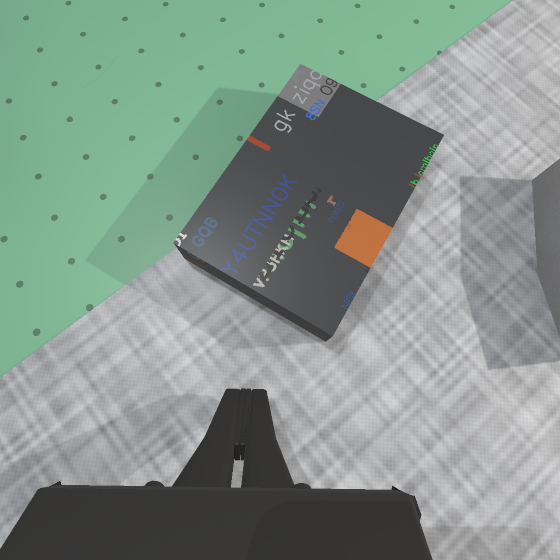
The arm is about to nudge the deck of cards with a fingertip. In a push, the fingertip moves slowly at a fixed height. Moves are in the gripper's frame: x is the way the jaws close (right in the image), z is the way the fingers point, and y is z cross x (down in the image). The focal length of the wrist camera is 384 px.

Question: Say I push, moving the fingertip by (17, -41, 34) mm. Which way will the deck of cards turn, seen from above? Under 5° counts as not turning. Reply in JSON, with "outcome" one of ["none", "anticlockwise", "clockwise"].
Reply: {"outcome": "none"}

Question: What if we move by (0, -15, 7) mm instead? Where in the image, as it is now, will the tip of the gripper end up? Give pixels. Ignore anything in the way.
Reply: (247, 350)

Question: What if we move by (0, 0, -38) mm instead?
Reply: (235, 487)
